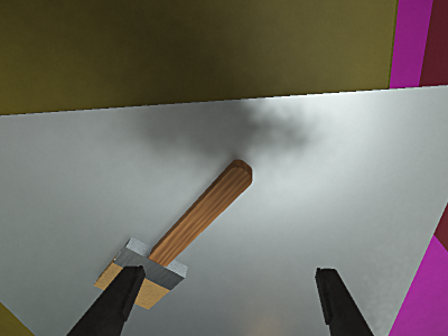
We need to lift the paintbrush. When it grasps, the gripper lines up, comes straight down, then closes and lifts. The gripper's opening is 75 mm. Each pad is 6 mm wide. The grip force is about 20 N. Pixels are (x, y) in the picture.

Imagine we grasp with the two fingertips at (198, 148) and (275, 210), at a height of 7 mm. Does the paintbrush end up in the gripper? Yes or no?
Yes
